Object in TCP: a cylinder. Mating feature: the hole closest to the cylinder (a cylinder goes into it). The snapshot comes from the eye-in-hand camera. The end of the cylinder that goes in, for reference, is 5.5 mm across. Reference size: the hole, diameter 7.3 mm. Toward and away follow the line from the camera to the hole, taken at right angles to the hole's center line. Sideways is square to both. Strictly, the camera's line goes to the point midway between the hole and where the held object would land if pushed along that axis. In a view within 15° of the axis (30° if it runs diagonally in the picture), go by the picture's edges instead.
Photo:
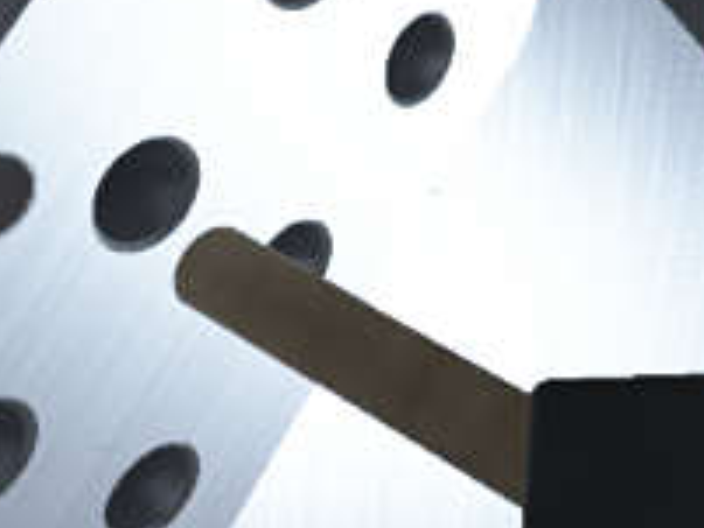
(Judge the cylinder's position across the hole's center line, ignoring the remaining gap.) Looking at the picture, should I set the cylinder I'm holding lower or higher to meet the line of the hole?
higher
